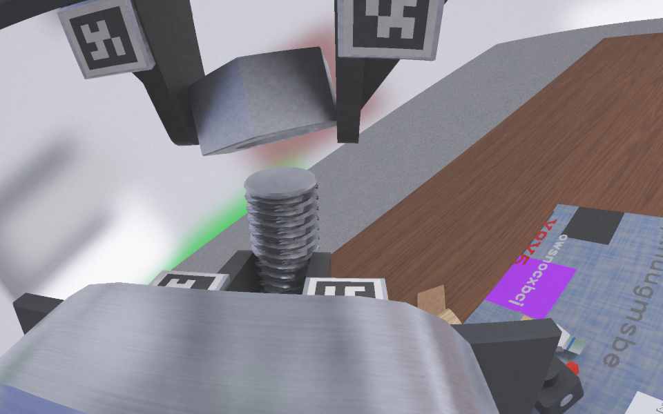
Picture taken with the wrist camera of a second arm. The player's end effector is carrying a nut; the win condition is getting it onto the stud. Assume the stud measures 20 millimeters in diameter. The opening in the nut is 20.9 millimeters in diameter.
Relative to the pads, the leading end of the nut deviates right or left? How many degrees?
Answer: Right, 14°
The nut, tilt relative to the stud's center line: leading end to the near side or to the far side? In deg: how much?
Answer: Near side, 19°
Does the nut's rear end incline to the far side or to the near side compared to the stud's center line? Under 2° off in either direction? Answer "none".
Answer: Far side
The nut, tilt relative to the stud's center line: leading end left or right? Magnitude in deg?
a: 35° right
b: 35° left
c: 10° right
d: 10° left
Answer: c
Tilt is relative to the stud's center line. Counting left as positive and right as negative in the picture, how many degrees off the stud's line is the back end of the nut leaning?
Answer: 10°
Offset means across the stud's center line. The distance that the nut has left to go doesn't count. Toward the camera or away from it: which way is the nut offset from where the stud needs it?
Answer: Toward
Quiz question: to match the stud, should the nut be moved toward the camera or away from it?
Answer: Away from it
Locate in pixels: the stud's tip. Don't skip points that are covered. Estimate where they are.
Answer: (280,178)
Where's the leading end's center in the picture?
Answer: (276,138)
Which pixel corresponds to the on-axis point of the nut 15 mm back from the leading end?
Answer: (262,80)
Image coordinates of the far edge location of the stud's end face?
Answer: (279,166)
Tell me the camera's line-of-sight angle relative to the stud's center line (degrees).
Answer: 68°
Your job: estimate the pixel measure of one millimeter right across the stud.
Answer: 3.8
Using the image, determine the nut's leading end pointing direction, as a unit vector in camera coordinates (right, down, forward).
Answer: [0.23, 0.96, 0.17]
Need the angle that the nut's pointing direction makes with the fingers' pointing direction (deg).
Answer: 44°
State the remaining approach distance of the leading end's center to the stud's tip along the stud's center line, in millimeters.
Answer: 11 mm
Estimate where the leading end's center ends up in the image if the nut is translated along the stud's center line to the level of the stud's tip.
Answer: (278,181)
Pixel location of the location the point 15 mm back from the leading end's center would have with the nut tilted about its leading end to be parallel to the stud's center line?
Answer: (273,77)
